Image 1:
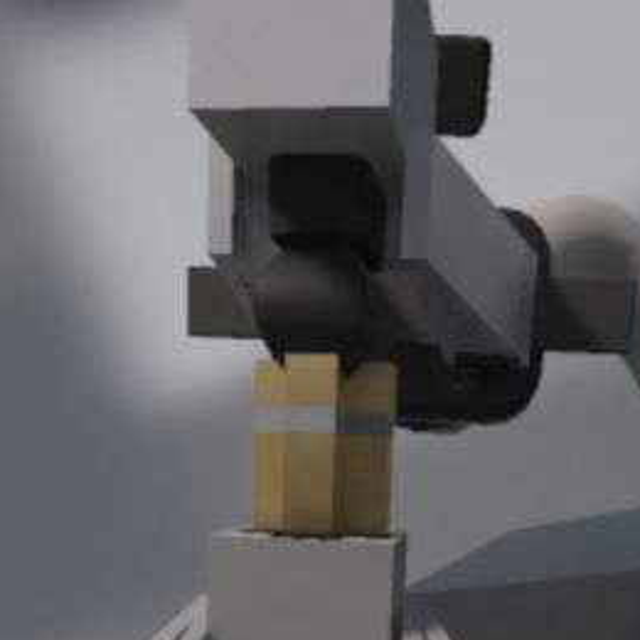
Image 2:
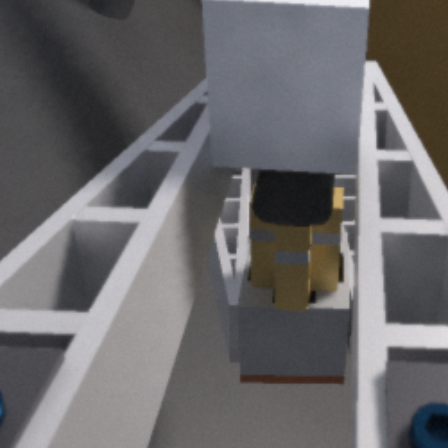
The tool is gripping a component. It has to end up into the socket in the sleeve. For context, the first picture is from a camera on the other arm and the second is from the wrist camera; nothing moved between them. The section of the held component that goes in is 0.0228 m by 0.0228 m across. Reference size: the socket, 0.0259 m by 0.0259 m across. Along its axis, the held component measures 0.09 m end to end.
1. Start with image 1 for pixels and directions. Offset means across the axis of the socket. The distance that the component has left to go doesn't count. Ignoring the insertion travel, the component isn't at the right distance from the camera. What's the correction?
Bring it closer to the camera.
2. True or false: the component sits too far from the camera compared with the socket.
True
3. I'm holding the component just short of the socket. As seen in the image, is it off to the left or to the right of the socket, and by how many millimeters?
To the right, 1 mm
